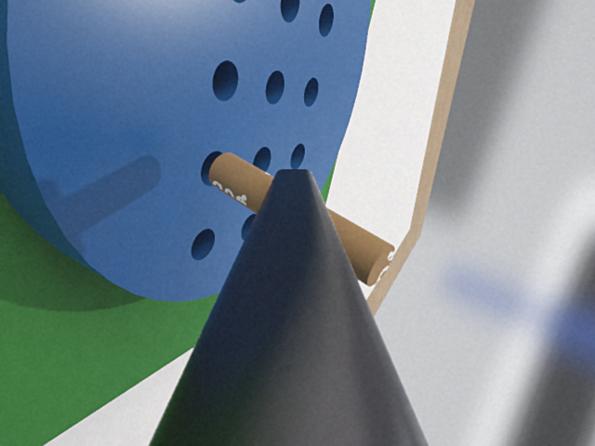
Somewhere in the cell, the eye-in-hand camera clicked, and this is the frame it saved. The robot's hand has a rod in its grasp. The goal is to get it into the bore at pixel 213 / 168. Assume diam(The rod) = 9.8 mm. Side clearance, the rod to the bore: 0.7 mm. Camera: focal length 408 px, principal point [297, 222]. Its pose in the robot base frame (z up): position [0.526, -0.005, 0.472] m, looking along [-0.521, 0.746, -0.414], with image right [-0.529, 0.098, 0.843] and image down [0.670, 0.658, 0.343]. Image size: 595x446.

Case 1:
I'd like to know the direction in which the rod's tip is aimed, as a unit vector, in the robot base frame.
[-0.17, -0.02, -0.99]

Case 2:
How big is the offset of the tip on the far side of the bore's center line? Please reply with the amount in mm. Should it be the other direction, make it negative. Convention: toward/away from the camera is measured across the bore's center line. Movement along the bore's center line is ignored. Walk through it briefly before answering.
Tip at [223, 170], bore at [213, 168]
Gap along the axis ≈ 14.2 mm
Pushed straight in, it lands at [184, 155]
Its miss has a component of 32.4 px towards the camera
Scale that way ≈ 2.29 px/mm
Offset = 32.4 / 2.29 = 14.1 mm
Answer: -14.1

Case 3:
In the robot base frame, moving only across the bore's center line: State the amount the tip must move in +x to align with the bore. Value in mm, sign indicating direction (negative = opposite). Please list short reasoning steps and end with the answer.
Move down in the image ≈ 0.6 mm, along [0.78, 0.62, 0.00]
Move away from the camera ≈ 14.1 mm, along [-0.62, 0.78, 0.00]
x: 0.6 × 0.78 + 14.1 × -0.62 = -8.3 mm
Answer: -8.3

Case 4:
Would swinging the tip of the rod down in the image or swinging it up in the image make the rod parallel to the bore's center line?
down

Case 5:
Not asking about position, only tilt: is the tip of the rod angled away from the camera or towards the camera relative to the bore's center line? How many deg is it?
away, 5 deg

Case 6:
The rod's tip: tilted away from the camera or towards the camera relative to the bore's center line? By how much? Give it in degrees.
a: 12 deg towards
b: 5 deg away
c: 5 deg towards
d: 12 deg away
b

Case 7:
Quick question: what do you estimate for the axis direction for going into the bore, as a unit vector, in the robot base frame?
[0.00, 0.00, -1.00]

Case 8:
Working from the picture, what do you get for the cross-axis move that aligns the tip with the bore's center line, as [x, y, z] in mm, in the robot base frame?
[-8.3, 11.5, 0.0]

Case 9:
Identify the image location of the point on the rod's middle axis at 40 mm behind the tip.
[347, 245]

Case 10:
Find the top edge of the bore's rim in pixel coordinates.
[220, 151]

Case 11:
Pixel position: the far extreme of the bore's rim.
[224, 172]

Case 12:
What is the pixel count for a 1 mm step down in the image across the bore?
3.3

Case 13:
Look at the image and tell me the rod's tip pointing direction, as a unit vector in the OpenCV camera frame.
[-0.75, -0.46, 0.48]
